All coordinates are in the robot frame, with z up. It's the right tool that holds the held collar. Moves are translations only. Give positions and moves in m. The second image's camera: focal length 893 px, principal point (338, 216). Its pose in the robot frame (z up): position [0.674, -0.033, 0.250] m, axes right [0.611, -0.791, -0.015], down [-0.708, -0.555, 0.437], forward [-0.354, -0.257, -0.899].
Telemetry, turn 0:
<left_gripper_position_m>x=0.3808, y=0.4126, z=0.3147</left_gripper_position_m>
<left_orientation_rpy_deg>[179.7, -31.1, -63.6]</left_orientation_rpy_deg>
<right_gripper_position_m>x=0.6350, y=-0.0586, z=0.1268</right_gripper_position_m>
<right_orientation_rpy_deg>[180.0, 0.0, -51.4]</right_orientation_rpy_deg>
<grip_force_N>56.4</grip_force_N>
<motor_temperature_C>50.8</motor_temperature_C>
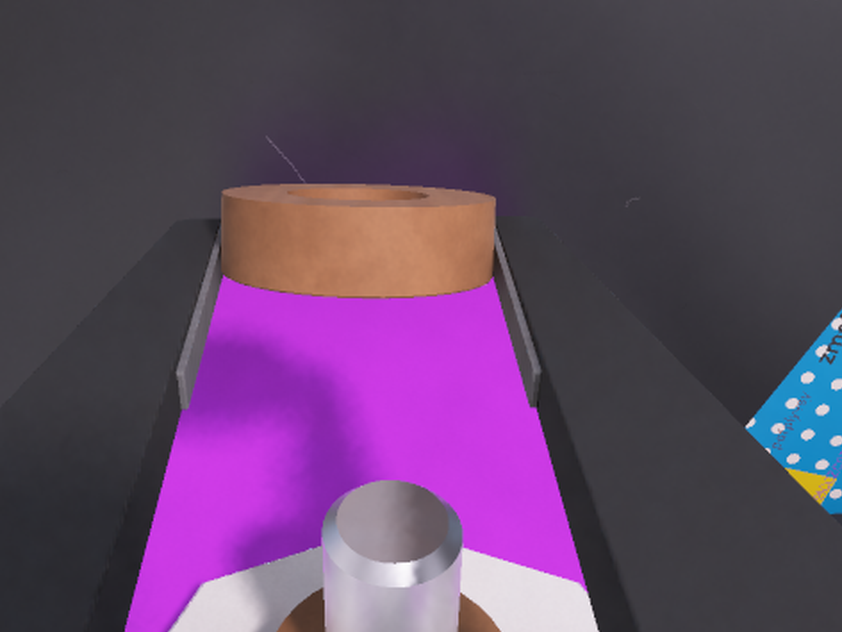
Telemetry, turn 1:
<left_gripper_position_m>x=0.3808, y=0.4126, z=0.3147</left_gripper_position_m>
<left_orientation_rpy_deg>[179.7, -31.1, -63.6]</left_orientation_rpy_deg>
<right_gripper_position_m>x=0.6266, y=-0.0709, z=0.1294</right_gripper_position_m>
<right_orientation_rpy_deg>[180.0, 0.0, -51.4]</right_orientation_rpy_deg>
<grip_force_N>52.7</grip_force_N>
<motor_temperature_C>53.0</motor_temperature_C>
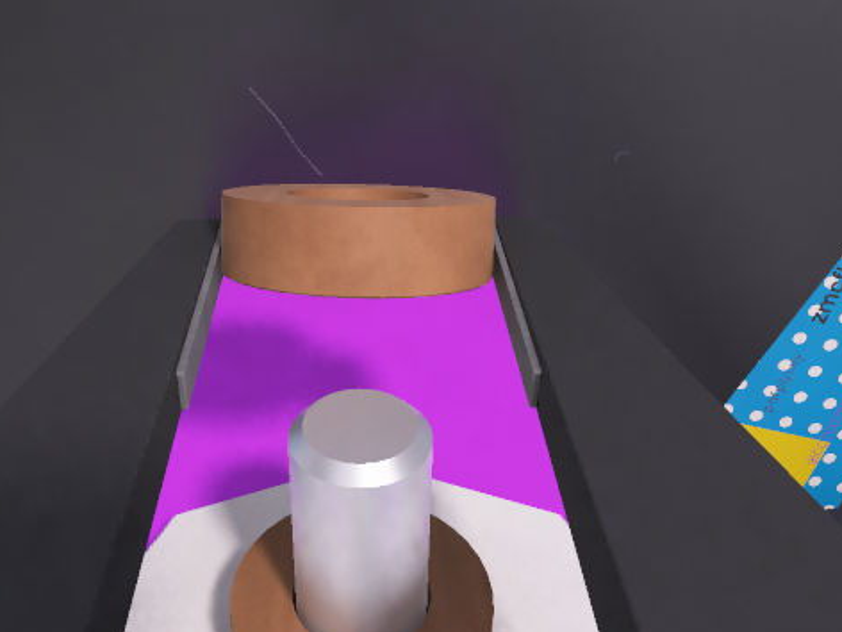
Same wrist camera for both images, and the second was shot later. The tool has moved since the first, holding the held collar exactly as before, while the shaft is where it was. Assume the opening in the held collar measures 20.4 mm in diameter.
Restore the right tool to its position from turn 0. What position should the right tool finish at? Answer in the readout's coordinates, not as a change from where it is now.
x=0.6350, y=-0.0586, z=0.1268
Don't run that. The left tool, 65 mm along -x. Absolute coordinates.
x=0.3158, y=0.4126, z=0.3147
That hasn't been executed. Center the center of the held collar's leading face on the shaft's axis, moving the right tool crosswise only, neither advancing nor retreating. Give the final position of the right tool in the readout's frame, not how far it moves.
x=0.6268, y=-0.0712, z=0.1473
